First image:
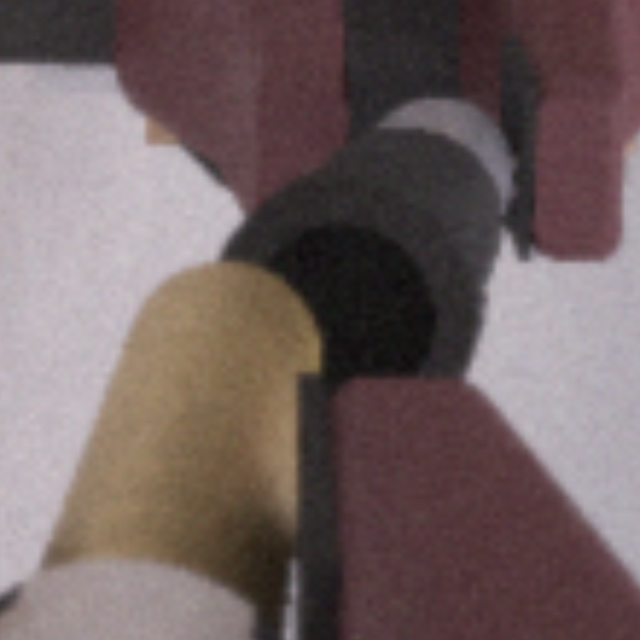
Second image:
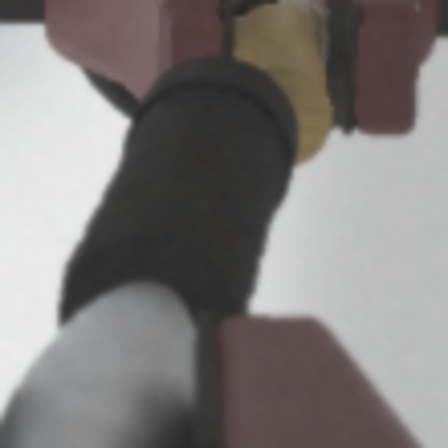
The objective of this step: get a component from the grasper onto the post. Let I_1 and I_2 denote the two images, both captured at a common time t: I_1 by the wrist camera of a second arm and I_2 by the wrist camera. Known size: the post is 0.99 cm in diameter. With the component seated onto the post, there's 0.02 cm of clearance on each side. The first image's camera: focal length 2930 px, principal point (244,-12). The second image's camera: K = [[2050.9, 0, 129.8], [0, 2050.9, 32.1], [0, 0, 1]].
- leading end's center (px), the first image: (339,318)
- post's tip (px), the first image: (223,356)
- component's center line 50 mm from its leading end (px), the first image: (414,208)
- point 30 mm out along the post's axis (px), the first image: (256,225)
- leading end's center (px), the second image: (216,134)
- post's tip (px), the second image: (279,118)
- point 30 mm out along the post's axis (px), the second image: (282,183)
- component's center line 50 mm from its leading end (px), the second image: (139,339)
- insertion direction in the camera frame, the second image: [0.06, -0.13, 0.99]
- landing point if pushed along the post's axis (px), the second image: (218,118)
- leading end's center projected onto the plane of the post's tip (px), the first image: (335,362)
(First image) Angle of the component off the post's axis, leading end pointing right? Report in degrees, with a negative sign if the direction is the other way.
-5
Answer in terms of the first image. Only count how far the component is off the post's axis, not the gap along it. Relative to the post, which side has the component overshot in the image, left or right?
Right
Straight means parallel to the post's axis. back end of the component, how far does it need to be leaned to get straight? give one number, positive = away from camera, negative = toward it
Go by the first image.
-5°
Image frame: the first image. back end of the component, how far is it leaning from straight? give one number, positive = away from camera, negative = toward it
+5°
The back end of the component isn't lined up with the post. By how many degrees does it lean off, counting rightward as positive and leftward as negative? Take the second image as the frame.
-5°
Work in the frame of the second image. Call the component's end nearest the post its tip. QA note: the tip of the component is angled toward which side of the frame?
Right
